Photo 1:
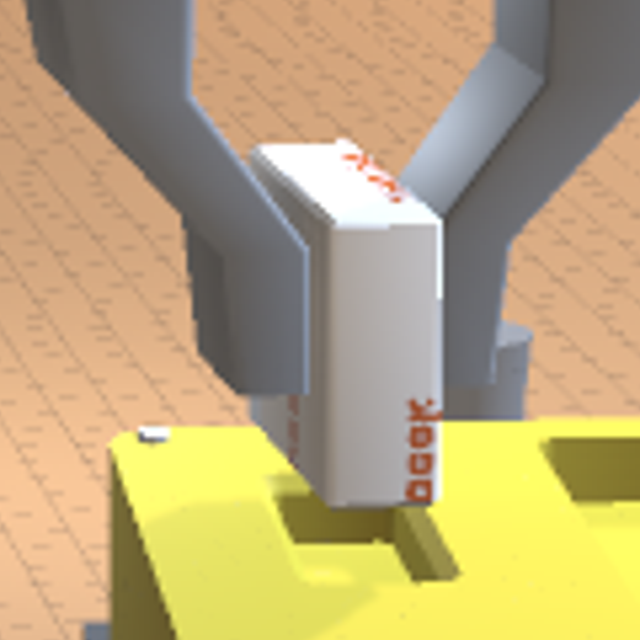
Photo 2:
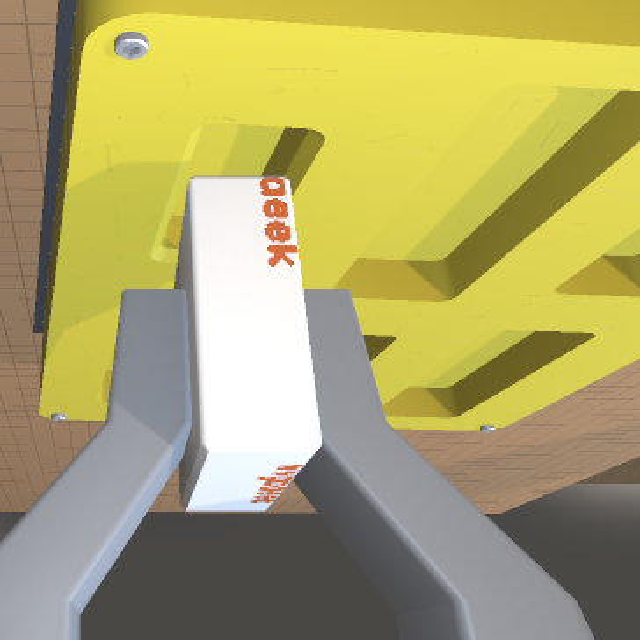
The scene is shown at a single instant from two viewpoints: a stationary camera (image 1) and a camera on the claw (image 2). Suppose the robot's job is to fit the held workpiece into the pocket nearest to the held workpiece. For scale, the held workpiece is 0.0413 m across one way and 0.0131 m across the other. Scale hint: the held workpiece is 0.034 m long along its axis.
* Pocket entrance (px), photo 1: (355, 525)
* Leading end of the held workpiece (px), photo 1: (340, 462)
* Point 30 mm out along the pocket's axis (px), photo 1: (358, 275)
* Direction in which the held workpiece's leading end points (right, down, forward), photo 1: [0.01, 0.98, 0.21]
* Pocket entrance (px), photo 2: (227, 204)
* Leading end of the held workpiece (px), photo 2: (223, 239)
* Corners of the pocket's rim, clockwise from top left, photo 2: (206, 130), (313, 136), (242, 261), (159, 258)
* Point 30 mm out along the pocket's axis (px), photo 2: (242, 403)
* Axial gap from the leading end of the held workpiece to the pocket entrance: 7.0 mm
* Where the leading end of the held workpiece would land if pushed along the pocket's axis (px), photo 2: (220, 197)
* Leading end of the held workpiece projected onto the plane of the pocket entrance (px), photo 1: (339, 520)
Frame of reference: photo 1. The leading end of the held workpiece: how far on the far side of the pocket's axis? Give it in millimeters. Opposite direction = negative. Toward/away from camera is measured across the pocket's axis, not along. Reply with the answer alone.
2.1
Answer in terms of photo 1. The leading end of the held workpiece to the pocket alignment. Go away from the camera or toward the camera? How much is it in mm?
Toward, 2.1 mm
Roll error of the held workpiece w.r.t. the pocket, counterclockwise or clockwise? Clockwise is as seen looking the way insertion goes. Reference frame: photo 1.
Counterclockwise
